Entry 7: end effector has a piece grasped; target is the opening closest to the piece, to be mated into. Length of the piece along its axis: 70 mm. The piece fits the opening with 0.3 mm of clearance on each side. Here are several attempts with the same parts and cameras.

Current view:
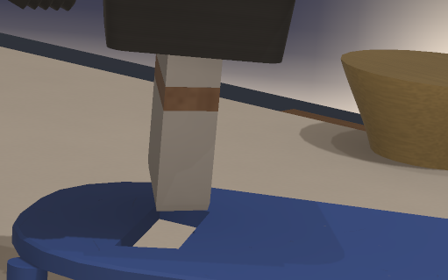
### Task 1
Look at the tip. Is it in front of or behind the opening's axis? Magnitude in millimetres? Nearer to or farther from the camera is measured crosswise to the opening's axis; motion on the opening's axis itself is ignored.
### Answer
behind, 5.7 mm
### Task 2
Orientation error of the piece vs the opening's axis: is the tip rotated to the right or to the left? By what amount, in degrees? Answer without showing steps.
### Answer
left, 0.2 deg

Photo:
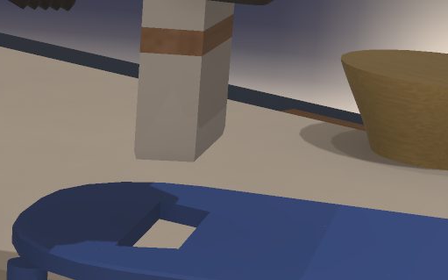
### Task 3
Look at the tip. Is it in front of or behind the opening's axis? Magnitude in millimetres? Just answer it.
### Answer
in front, 1.9 mm
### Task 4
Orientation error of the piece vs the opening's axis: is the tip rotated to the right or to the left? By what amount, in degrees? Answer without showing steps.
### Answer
right, 0.6 deg
